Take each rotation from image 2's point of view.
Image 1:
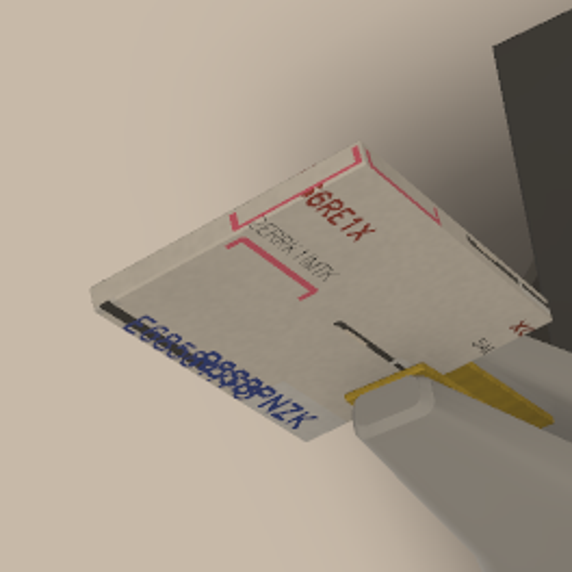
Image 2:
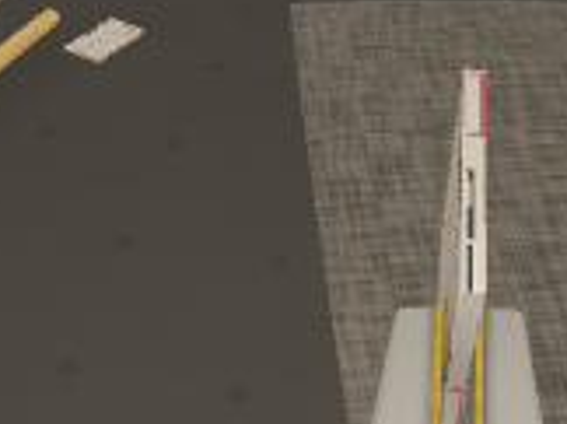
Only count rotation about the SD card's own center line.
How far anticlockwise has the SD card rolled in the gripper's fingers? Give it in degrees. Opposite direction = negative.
-5
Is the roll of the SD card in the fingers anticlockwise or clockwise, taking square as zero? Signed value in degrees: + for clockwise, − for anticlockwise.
5
